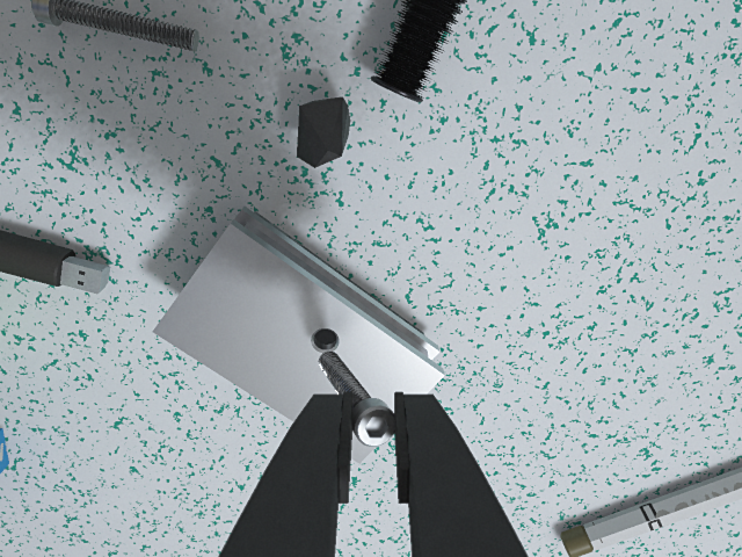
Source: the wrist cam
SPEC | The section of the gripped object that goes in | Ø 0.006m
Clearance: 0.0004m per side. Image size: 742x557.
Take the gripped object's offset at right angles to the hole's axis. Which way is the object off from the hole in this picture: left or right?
right

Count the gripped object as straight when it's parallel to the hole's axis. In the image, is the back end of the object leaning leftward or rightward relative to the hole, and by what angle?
Rightward, 16.3°

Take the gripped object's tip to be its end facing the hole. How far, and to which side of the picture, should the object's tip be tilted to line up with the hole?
16.3° to the right

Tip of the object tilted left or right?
Left

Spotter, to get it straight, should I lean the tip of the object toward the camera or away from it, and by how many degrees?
Toward the camera, 12.3°

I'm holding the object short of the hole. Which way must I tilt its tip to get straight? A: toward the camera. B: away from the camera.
A
